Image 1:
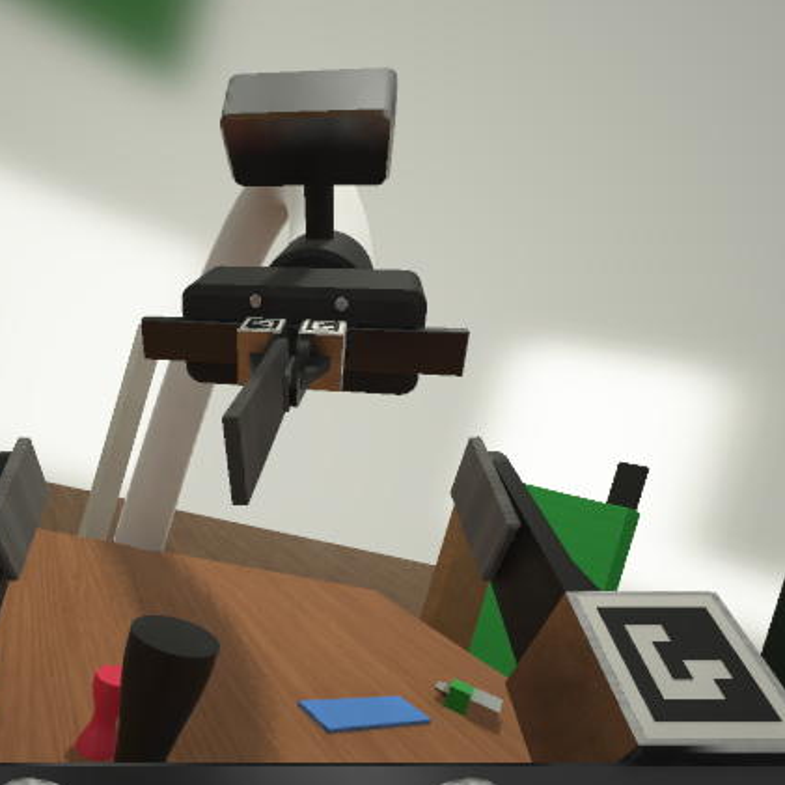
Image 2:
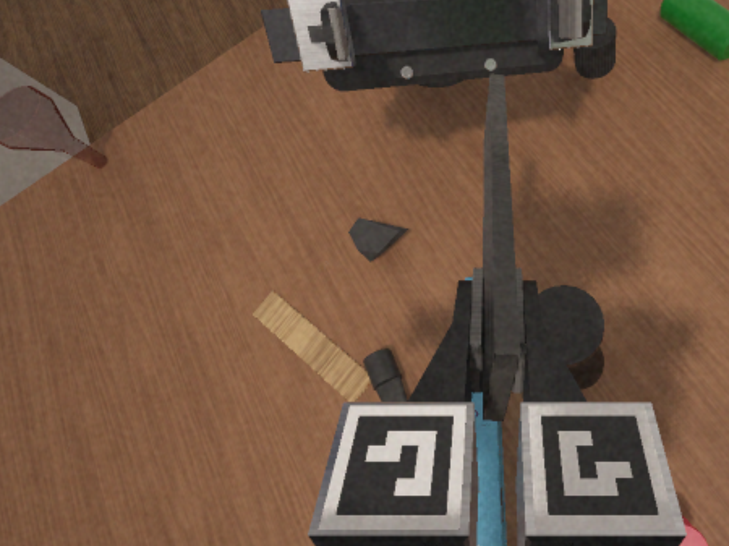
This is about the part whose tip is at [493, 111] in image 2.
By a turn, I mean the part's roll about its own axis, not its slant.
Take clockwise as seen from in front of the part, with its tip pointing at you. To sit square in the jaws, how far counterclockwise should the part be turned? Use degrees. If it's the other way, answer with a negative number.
-6

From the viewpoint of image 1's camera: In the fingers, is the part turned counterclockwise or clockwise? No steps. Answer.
Counterclockwise

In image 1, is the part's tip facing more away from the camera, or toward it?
Toward

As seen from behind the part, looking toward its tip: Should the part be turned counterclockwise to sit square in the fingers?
Yes

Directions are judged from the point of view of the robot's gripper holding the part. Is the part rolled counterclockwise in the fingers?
No
